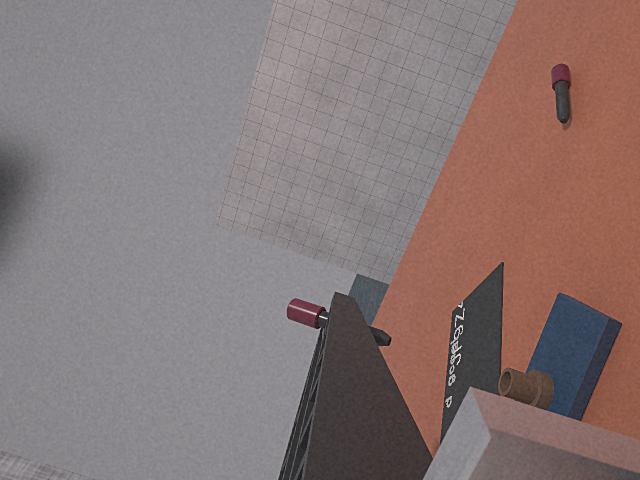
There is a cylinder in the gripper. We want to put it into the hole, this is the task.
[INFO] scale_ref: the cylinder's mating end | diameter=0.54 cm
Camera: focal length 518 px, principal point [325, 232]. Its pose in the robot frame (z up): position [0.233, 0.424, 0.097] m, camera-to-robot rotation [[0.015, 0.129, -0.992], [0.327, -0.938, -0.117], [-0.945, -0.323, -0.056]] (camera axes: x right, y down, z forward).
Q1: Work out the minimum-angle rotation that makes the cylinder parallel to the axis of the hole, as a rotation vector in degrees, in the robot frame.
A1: [-8, 29, 0]

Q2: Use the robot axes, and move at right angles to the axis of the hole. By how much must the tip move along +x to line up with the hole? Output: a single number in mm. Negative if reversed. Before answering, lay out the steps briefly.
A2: Move toward the bottom of the picture ≈ 0.5 mm, along [0.28, -0.96, 0.00]
Move to the far side ≈ -0.9 mm, along [-0.96, -0.28, 0.00]
x: 0.5 × 0.28 + -0.9 × -0.96 = 1.0 mm
=> 1.0

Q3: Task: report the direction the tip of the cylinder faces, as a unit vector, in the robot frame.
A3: [0.49, 0.13, -0.86]

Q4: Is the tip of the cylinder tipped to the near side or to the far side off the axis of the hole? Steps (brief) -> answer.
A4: If it were straight, the cylinder would be seen about 76° from end-on
It's seen about 107° from end-on
Its tail end leans 107 - 76 = 31° to the far side, so its tip points to the near side
=> Near side
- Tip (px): [389, 341]
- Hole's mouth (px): [505, 381]
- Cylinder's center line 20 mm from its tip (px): [334, 322]
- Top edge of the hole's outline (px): [508, 371]
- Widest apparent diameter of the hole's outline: 21 px
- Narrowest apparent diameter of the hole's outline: 10 px
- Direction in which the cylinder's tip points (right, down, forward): [0.87, 0.22, -0.45]
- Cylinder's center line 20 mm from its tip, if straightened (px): [330, 321]
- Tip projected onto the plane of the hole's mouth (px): [504, 379]
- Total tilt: 31 degrees
